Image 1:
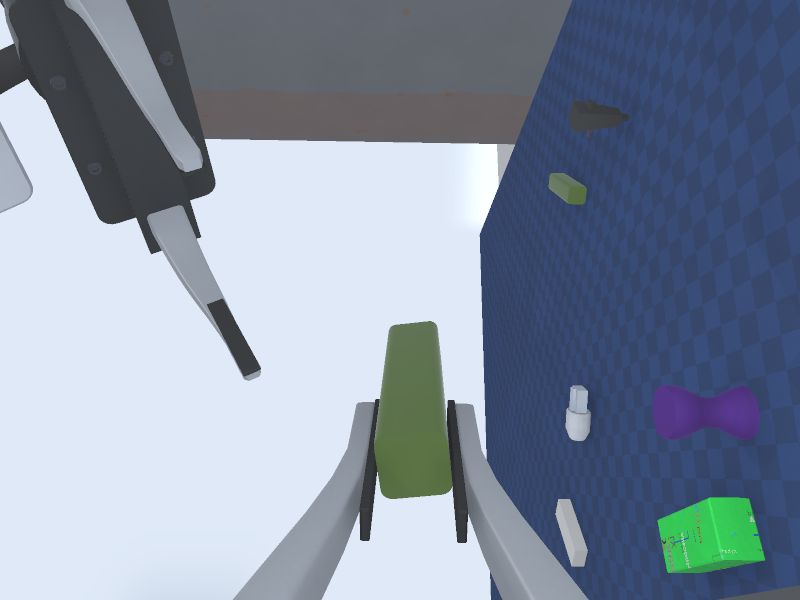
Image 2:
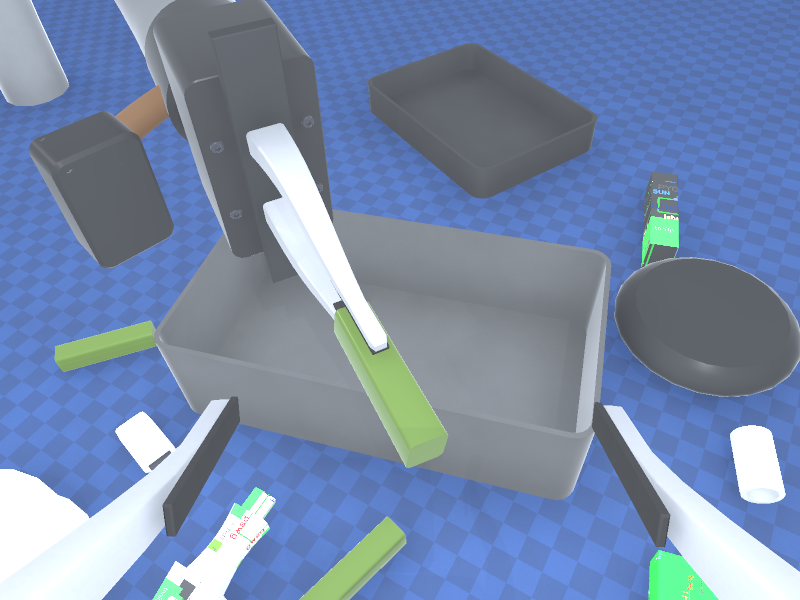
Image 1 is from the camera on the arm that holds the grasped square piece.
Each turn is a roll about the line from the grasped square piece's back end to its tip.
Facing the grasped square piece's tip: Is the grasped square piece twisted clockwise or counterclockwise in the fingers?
clockwise
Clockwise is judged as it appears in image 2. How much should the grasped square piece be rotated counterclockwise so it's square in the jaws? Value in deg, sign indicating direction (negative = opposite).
7
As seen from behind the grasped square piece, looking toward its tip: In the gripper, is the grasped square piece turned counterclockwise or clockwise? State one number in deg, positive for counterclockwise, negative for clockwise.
7
